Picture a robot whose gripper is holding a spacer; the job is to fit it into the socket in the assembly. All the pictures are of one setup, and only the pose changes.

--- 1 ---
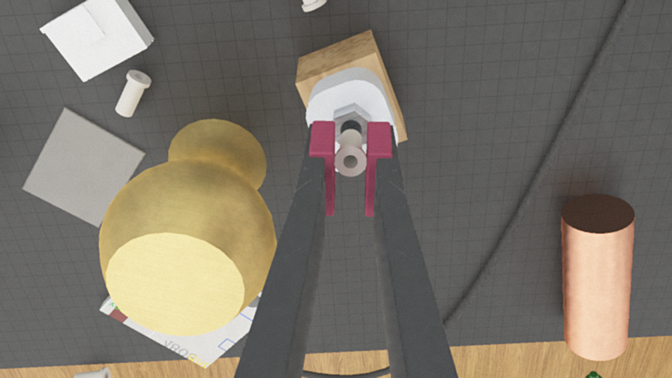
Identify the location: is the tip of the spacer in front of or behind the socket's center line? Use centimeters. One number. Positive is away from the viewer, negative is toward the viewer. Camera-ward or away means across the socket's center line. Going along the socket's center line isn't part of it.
0.00
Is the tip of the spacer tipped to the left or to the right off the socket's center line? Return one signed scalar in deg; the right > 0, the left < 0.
0

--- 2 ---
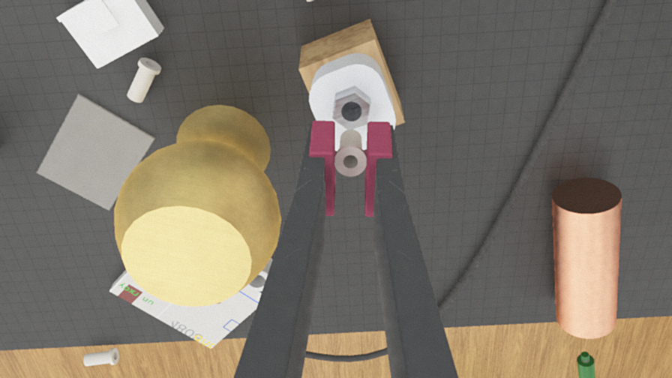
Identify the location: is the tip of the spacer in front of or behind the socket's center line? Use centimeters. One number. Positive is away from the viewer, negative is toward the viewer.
0.19
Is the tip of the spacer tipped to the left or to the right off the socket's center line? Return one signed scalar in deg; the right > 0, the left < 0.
0

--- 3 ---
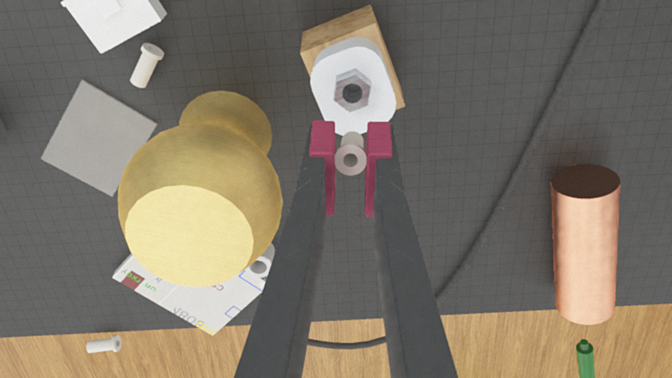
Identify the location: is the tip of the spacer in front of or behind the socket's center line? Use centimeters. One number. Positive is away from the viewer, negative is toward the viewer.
0.79
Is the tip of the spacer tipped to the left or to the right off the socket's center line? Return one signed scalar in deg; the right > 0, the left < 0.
2

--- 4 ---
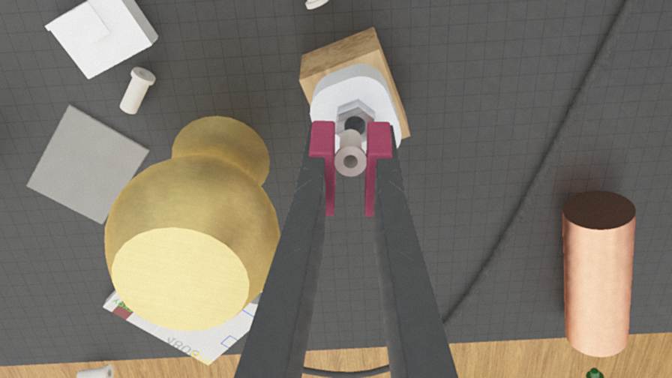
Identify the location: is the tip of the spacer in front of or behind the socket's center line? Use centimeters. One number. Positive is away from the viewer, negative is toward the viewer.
0.08
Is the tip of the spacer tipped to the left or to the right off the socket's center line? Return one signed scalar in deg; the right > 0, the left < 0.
0

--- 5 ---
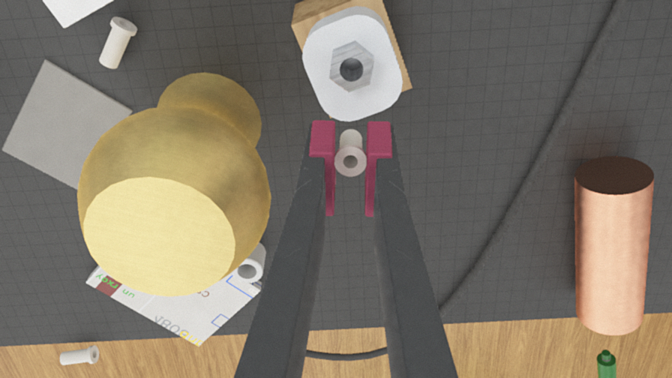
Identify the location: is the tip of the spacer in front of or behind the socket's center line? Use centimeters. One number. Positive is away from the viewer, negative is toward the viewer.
2.31
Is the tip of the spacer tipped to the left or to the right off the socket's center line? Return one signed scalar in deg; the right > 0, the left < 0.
0

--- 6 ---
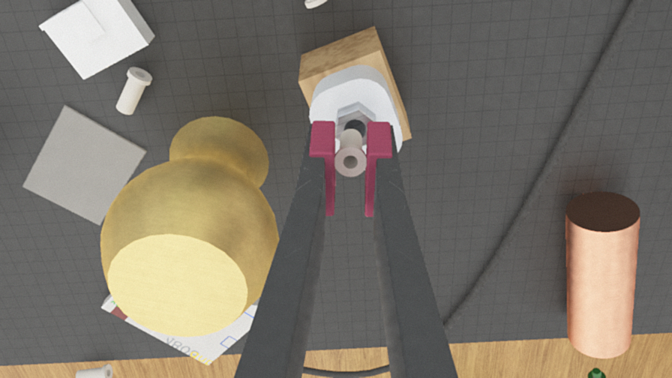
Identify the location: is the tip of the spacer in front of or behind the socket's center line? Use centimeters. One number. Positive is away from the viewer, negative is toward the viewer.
0.08
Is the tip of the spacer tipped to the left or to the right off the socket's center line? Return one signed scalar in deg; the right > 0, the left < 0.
0

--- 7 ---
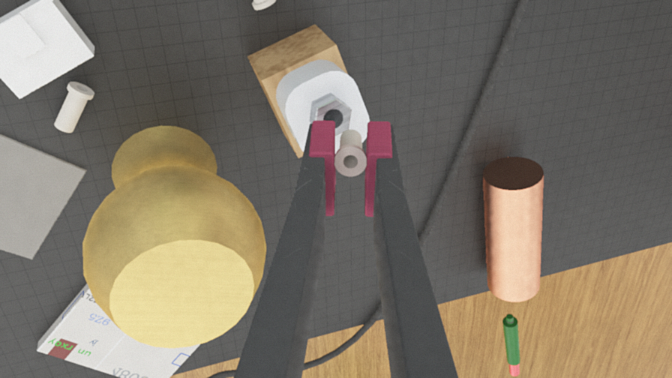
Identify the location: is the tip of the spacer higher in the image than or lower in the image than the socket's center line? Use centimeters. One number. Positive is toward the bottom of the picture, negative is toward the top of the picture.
0.00
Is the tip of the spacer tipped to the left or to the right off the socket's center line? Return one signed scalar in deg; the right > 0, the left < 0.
18

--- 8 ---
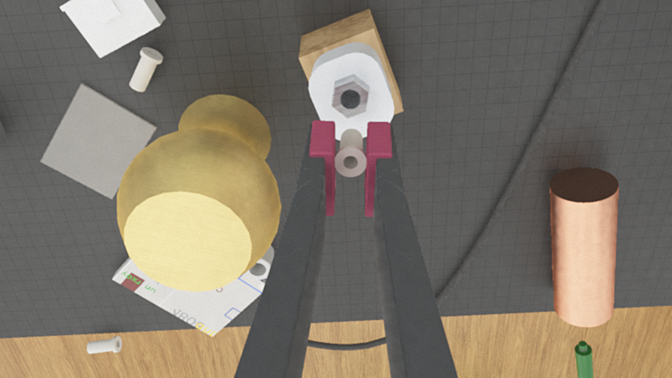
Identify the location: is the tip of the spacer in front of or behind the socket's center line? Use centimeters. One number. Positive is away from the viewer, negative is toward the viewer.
0.45
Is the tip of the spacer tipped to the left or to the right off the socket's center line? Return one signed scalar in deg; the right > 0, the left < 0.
1
